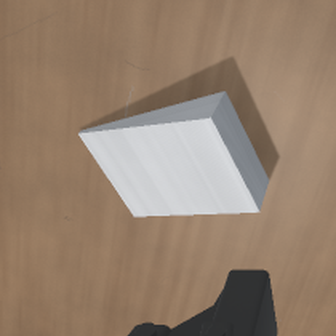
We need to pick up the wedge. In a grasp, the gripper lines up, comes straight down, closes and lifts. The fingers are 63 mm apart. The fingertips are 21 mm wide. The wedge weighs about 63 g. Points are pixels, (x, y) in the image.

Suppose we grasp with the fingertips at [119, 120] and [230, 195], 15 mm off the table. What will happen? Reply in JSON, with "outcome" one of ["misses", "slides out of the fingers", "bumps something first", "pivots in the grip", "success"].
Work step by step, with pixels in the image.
Way in: a finger hits the wedge at [252, 207].
Answer: {"outcome": "bumps something first"}
